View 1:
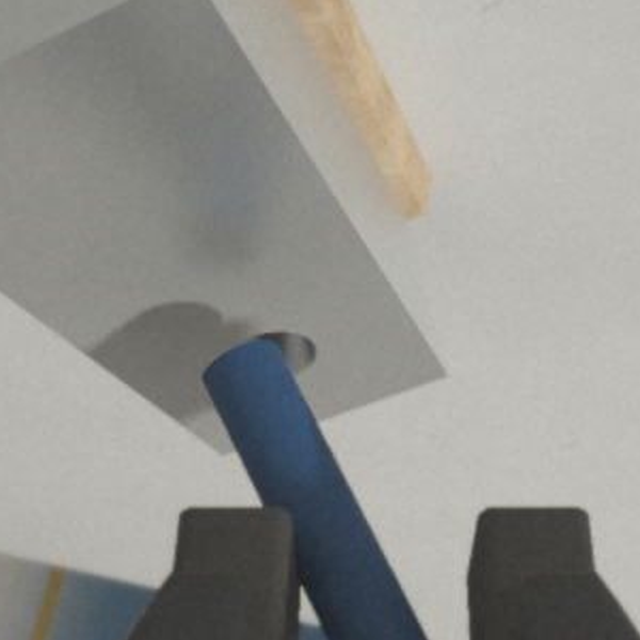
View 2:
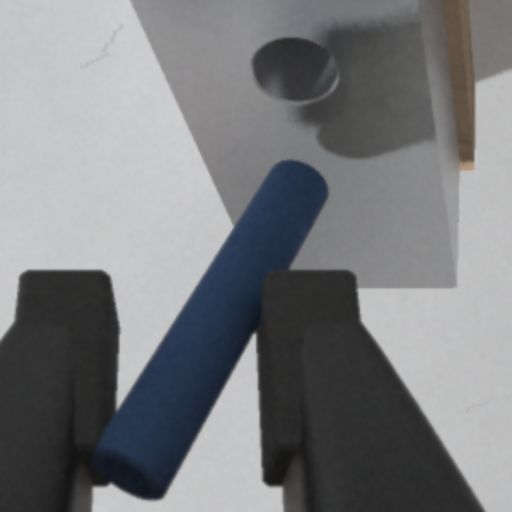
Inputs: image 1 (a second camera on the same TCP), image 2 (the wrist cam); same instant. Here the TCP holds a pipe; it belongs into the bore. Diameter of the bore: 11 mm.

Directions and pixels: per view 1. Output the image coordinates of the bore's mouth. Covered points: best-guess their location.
(270,359)
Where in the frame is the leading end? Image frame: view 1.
(240,364)
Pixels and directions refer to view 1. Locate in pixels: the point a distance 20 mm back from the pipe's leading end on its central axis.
(322,528)
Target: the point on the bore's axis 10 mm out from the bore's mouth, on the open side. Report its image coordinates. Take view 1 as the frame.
(283,431)
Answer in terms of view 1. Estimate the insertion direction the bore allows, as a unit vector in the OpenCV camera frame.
[-0.21, -0.89, 0.41]
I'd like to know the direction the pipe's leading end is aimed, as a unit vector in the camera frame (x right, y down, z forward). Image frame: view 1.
[-0.45, -0.85, 0.26]
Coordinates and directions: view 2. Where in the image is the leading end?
(298,185)
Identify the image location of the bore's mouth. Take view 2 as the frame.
(294,72)
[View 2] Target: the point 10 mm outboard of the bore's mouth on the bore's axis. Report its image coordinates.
(283,128)
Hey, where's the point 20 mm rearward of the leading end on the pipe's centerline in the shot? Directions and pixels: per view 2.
(238,287)
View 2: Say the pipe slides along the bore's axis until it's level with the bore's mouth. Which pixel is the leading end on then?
(305,142)
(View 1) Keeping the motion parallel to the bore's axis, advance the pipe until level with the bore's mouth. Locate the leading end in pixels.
(230,302)
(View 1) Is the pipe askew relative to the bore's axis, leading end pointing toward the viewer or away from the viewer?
toward
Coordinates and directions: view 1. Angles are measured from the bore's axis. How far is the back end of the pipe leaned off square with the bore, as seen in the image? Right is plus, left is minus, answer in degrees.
15°
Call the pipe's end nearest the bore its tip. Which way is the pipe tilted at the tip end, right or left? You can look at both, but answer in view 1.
Left
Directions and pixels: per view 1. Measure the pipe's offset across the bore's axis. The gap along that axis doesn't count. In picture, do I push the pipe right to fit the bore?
Yes
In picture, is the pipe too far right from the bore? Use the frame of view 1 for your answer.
No
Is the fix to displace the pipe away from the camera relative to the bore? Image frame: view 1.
Yes
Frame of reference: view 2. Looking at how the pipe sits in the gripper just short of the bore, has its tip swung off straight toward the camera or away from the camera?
Its tip has swung 7° away from the camera.
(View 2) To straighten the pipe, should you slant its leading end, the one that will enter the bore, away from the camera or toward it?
toward
